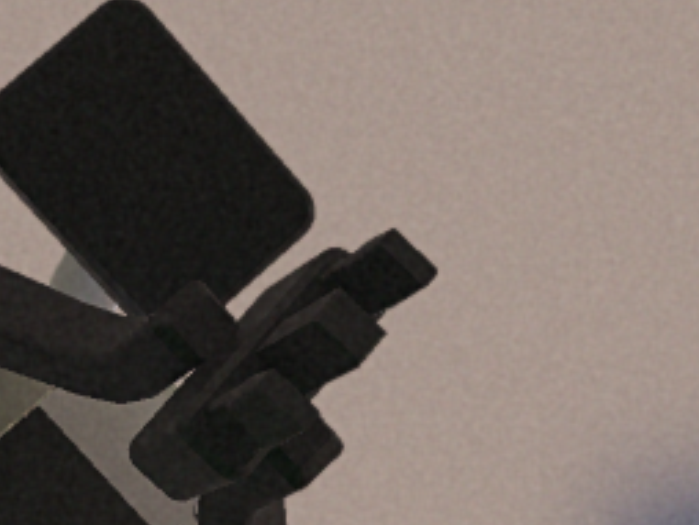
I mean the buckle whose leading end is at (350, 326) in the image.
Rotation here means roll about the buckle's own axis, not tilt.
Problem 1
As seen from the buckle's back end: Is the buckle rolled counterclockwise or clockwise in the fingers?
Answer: Clockwise

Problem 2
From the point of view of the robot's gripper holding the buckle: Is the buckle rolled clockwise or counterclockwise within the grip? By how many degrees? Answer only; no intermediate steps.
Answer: Clockwise, 7 degrees

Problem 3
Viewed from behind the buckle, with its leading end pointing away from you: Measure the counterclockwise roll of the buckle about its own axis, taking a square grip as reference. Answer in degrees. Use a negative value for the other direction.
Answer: -7
